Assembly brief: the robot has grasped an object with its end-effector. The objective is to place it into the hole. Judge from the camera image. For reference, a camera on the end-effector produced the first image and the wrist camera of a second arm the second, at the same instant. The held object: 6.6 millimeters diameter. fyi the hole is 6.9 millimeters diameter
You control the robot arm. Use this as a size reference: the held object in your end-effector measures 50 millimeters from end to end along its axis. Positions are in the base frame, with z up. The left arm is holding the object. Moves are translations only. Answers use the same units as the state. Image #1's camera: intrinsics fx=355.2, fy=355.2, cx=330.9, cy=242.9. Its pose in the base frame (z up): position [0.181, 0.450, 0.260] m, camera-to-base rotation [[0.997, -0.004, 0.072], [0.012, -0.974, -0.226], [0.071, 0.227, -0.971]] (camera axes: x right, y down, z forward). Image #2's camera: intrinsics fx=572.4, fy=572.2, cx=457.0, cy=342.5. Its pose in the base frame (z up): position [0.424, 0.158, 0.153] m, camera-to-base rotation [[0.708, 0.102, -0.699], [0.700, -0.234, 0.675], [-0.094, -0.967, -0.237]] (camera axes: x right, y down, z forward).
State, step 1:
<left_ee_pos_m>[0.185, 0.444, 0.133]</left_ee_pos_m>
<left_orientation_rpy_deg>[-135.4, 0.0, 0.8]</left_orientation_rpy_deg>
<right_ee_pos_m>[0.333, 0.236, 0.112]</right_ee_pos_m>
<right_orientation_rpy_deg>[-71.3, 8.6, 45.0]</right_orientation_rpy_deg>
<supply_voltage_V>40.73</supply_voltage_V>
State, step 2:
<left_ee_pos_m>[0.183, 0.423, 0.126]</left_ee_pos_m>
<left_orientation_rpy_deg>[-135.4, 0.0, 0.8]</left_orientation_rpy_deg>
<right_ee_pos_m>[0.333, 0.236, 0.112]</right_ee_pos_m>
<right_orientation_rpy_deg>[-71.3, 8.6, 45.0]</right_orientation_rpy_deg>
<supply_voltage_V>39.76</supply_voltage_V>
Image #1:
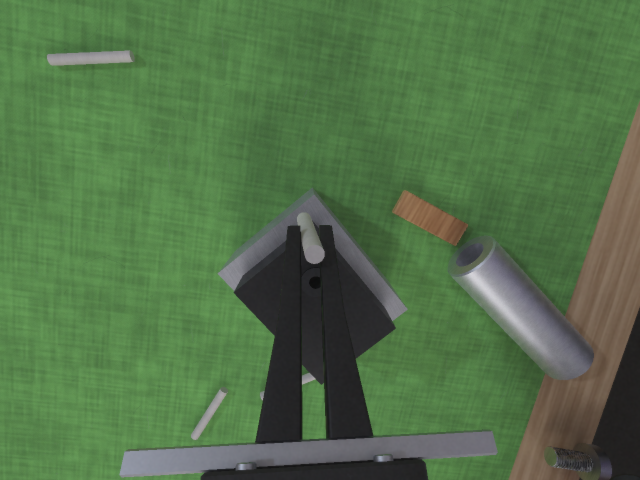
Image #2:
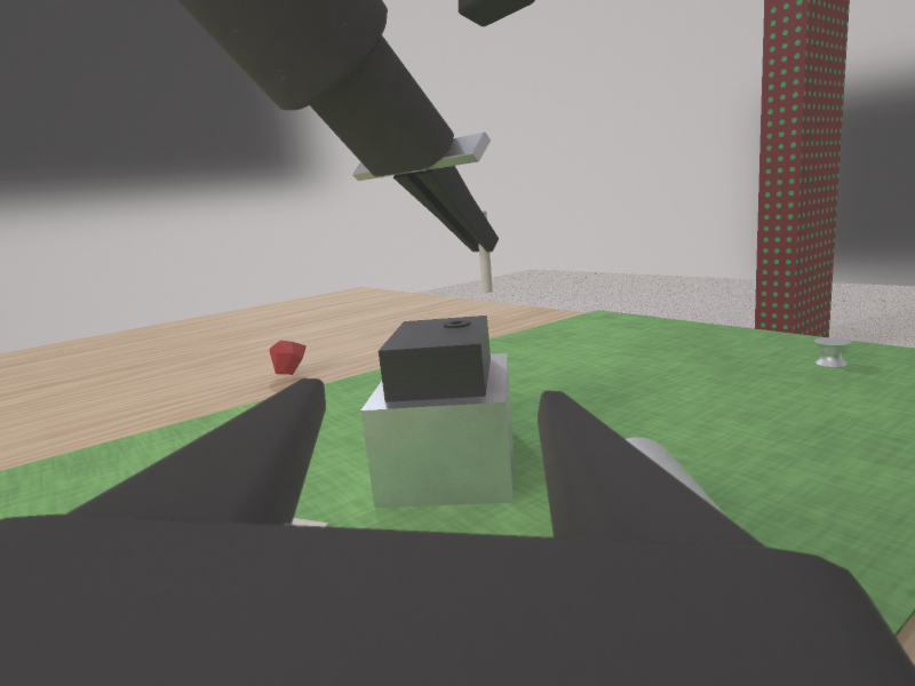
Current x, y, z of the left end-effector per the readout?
[0.183, 0.423, 0.126]
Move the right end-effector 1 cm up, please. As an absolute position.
[0.333, 0.236, 0.122]
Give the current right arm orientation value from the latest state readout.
[-71.3, 8.6, 45.0]
